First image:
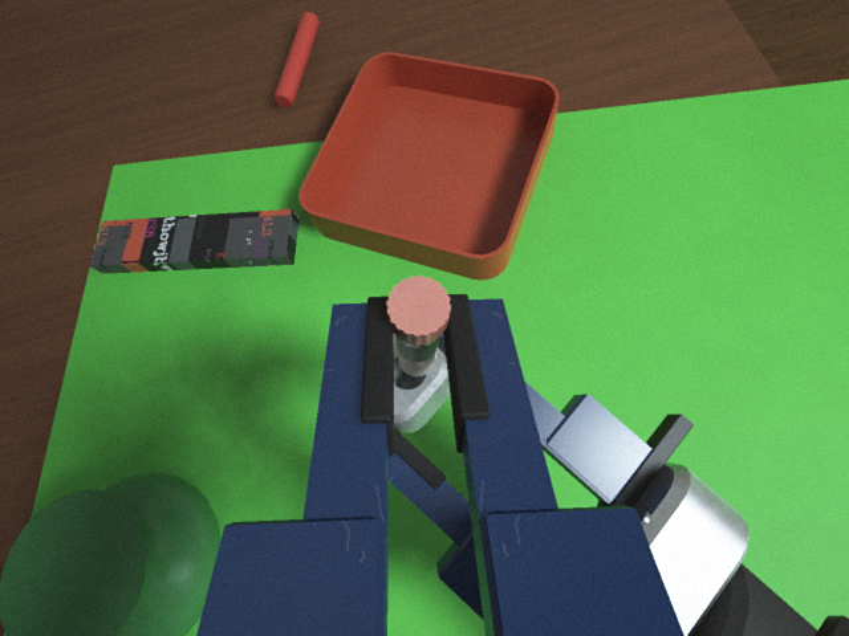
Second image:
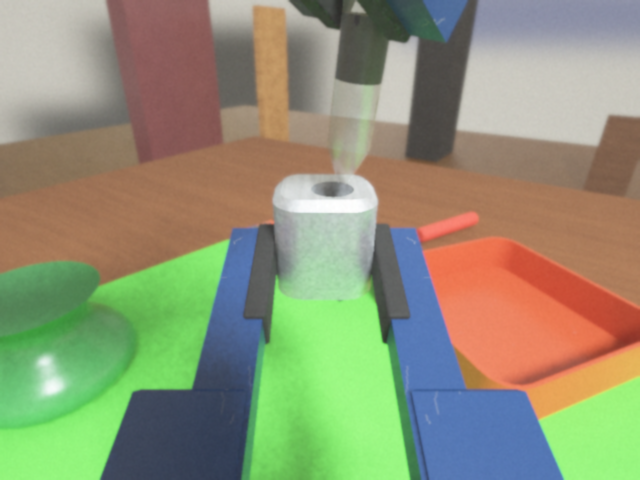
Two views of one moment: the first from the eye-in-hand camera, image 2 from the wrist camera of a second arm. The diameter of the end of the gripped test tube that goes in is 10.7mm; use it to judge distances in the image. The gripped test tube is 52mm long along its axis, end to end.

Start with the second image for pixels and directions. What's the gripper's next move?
Swing the gripped test tube's back end 6° to the left and 5° away from the viewer, pivoting on its tip. Shift the gripped test tube 0.27 cm to the left and 0.14 cm away from the viewer. Then guide it straight in.
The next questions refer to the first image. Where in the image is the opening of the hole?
(407,371)
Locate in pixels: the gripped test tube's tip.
(416,366)
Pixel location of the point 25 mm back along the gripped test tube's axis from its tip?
(417,342)
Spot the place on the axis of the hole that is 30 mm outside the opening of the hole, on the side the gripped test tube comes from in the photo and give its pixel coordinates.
(391,344)
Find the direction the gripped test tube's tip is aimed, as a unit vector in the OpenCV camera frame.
[-0.01, 0.34, 0.94]
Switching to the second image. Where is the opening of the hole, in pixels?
(332,188)
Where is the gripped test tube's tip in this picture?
(342,182)
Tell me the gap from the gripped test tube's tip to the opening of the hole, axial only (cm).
0.25
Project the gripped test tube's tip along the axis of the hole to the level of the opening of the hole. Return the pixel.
(342,191)
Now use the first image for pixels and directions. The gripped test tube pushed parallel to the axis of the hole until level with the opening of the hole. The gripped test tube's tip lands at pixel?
(417,368)
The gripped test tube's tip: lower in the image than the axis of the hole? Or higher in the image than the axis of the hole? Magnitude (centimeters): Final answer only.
0.09 cm higher
